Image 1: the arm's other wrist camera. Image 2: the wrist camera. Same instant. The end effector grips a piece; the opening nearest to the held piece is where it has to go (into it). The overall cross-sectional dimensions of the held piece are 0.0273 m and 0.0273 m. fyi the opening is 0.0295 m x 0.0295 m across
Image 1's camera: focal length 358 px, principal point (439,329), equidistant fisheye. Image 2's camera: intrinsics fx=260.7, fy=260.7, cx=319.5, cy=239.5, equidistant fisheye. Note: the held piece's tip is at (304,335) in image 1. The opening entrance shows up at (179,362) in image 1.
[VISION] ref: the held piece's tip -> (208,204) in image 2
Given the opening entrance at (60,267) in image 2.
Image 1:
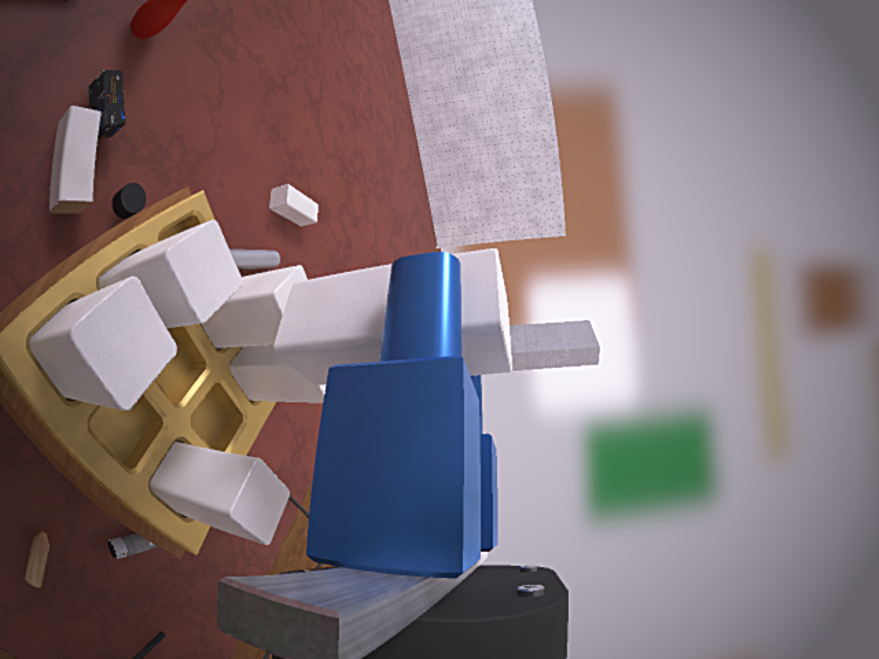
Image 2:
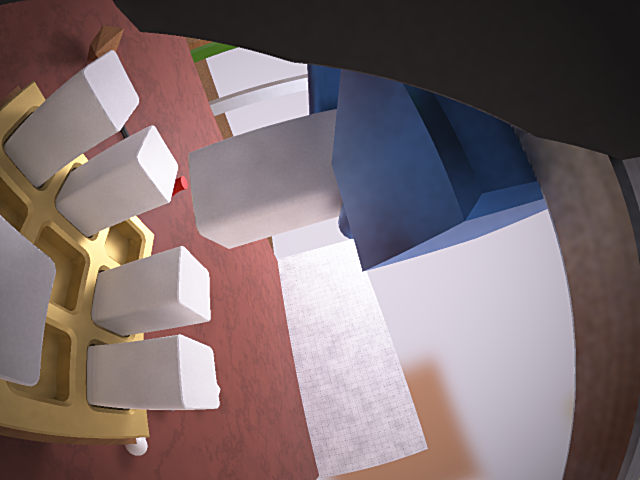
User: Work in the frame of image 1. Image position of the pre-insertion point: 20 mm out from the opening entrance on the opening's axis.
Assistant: (204,361)
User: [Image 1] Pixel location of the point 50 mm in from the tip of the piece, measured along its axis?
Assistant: (448,318)
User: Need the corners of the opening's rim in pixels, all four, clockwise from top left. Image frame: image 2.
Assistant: (47,221), (89,256), (77,313), (25,282)
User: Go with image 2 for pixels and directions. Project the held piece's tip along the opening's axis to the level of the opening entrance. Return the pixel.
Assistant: (69,258)
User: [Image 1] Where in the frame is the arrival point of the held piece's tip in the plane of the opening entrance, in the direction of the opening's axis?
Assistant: (176,345)
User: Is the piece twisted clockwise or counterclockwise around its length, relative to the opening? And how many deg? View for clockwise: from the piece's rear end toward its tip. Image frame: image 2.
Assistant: counterclockwise, 23°
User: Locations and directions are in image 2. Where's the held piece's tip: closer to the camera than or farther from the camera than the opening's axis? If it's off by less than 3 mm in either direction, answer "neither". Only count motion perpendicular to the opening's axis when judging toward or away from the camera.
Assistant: farther
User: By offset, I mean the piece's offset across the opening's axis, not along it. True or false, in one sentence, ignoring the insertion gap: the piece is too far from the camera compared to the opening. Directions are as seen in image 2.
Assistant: True, it is too far from the camera.
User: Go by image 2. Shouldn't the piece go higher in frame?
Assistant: No
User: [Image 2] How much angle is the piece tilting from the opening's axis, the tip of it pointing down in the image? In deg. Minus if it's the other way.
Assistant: 1
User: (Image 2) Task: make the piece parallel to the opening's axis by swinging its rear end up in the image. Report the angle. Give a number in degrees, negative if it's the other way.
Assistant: -1
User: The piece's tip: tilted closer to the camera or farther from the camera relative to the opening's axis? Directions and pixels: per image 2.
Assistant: closer
